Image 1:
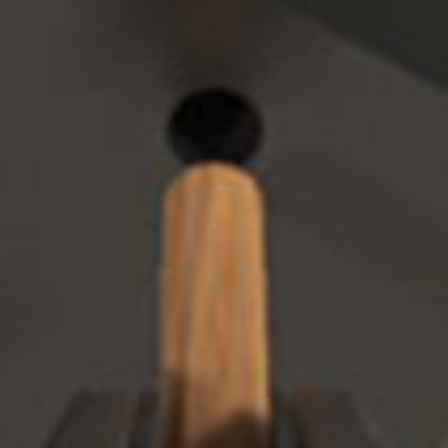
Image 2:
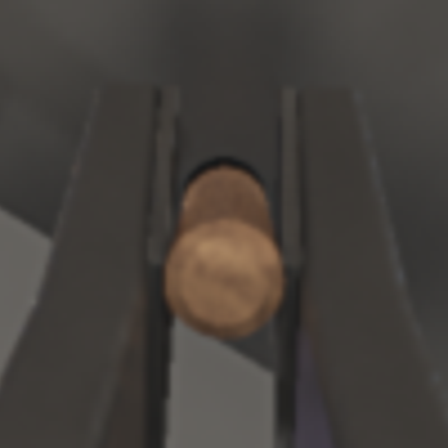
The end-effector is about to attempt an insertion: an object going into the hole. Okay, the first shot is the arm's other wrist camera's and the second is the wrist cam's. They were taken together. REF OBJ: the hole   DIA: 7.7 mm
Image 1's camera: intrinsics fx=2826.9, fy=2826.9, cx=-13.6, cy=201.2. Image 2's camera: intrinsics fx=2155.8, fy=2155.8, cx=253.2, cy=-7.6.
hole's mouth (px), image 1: (214, 131)
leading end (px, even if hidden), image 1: (212, 198)
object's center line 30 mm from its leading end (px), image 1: (214, 445)
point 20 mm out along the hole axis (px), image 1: (215, 251)
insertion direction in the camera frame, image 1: [0.07, -0.46, 0.89]
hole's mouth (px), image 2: (223, 197)
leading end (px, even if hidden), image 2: (225, 209)
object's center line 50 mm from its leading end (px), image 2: (224, 264)
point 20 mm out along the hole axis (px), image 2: (222, 239)
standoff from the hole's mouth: 10 mm
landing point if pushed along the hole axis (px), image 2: (225, 189)
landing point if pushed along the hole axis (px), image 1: (212, 140)

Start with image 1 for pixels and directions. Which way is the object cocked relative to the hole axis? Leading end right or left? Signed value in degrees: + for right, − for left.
0.1

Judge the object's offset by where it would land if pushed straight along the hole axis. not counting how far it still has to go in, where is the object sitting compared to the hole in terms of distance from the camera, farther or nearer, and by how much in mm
farther, 1 mm

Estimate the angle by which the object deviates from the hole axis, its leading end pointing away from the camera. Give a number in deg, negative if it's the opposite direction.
-6.2

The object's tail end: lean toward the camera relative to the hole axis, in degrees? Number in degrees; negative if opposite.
-6.2

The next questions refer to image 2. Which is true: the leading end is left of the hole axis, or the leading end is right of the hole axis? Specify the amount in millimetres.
0 mm
